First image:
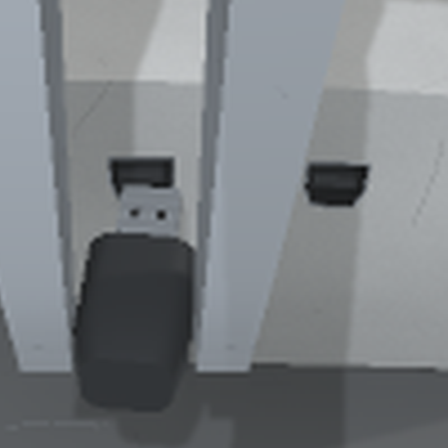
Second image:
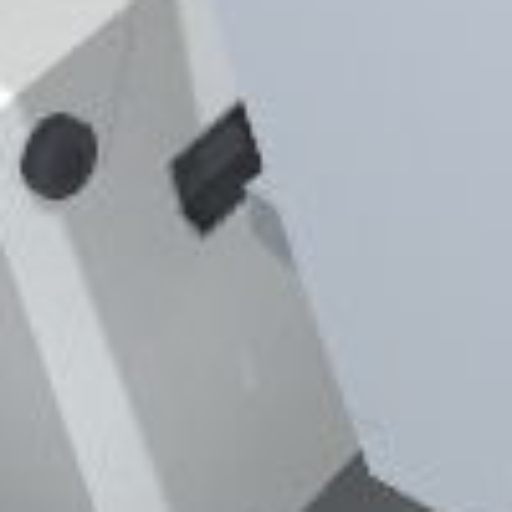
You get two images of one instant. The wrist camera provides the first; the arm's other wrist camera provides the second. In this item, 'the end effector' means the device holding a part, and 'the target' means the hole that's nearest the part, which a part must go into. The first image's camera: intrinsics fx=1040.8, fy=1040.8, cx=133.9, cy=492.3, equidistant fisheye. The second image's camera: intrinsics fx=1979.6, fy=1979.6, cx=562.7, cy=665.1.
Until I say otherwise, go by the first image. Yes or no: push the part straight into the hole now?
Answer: No. Swing the part's tail end 5 degrees to the right, pivoting on its tip. Shift the part 1.6 mm to the left and 0.8 mm nearer to the camera. Then push it straight in.
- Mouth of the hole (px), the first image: [141, 179]
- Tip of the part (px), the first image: [152, 205]
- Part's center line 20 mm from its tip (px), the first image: [137, 308]
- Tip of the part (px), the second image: [289, 192]
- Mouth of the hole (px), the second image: [222, 169]
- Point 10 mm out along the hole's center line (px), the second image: [333, 229]
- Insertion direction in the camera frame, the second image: [-0.81, -0.49, 0.31]
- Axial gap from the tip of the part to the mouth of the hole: 4.7 mm
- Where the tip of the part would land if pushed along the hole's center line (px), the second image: [238, 164]
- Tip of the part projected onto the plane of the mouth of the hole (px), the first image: [152, 184]

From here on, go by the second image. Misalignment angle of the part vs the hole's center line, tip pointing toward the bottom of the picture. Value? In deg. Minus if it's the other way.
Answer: -4

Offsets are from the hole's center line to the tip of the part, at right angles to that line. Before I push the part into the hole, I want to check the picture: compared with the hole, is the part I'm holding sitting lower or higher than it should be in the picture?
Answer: higher

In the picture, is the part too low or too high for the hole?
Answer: It's too high in the picture.
